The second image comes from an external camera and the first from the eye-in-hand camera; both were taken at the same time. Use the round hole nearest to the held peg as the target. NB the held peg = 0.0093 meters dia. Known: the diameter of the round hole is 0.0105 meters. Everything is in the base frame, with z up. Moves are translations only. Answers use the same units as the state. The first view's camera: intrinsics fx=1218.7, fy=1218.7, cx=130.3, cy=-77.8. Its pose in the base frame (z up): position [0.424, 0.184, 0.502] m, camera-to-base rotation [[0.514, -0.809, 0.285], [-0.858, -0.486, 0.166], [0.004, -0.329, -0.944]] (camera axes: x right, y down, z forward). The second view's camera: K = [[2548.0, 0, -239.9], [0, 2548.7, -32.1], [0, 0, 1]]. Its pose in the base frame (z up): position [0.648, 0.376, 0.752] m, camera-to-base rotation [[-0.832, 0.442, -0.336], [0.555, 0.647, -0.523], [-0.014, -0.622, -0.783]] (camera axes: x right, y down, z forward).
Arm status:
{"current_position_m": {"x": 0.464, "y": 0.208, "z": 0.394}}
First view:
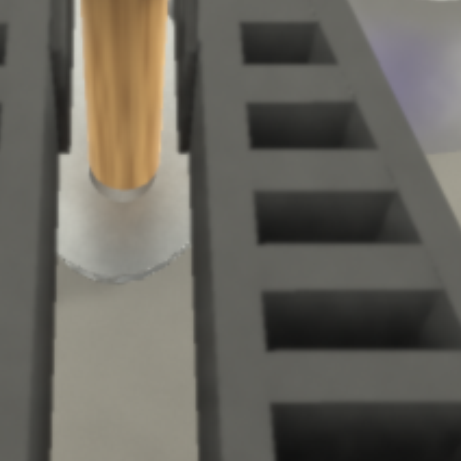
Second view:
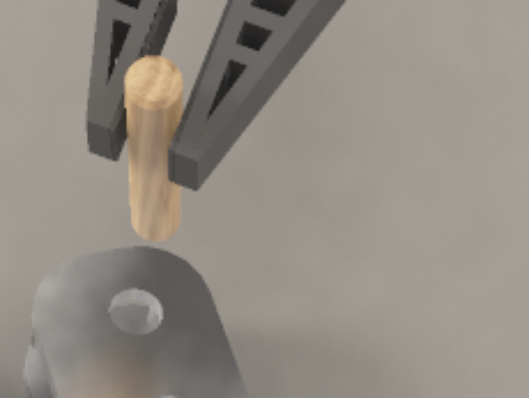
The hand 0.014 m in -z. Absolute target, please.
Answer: {"x": 0.464, "y": 0.208, "z": 0.380}
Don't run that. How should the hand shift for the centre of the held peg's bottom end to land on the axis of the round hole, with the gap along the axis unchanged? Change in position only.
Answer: {"x": 0.003, "y": 0.002, "z": 0.000}
